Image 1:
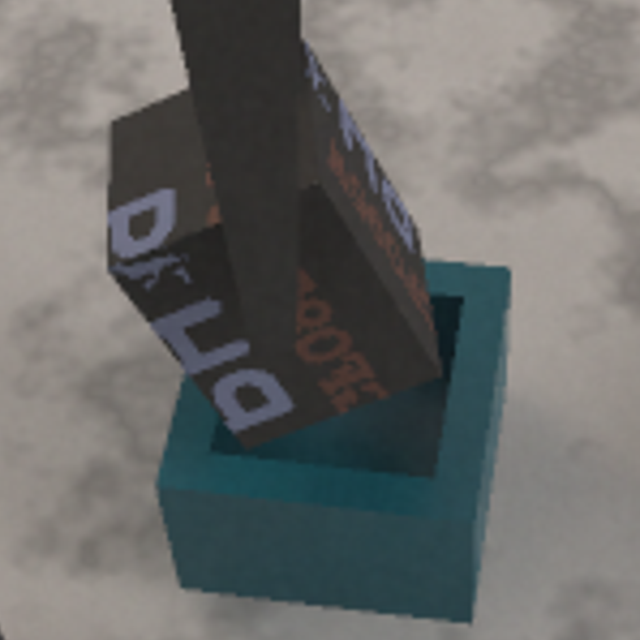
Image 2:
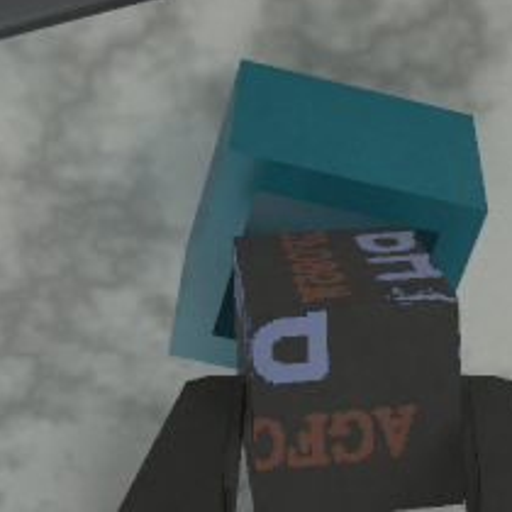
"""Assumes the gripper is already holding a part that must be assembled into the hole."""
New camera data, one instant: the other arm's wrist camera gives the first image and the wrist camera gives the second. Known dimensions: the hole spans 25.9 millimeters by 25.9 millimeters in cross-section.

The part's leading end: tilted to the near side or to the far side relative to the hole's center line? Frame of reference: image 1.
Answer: Near side
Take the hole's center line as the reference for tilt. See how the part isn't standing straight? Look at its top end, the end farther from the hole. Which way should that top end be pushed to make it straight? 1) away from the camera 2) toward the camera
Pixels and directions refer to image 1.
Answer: 2
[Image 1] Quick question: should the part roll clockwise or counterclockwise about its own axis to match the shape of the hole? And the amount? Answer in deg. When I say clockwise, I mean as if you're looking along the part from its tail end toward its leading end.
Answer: Clockwise, 16°
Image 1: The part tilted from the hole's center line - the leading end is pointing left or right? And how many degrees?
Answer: Right, 22°
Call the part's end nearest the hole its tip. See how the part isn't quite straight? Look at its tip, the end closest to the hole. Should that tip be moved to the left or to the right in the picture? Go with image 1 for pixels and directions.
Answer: Left
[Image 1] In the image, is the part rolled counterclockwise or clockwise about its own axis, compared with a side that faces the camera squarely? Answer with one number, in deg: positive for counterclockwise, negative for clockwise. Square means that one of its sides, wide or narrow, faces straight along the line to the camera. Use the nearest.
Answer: -20
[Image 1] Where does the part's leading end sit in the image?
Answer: [334, 337]
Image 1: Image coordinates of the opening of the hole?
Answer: [339, 372]
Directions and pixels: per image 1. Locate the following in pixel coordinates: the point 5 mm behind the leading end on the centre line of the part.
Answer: [315, 309]
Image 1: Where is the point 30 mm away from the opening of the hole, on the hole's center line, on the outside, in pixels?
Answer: [327, 205]
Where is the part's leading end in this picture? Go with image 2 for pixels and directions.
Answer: [323, 317]
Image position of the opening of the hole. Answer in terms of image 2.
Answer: [323, 284]
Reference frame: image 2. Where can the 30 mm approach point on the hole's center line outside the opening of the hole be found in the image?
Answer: [320, 450]
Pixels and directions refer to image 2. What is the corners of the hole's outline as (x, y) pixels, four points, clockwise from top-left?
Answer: [256, 190], [440, 232], [386, 373], [211, 335]
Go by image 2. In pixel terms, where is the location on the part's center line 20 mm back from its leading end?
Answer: [344, 373]
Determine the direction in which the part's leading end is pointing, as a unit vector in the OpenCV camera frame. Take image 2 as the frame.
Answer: [-0.15, -0.05, 0.99]
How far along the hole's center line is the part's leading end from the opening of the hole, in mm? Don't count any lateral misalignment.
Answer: 7.0 mm
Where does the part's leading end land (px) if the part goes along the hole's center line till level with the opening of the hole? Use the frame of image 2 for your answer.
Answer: [324, 283]
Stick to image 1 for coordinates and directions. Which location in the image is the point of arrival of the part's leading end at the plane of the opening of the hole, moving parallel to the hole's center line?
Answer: [337, 372]
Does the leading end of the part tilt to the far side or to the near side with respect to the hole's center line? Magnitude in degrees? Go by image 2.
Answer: Far side, 22°
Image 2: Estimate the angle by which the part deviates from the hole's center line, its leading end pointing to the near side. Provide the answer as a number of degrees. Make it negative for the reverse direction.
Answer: -22
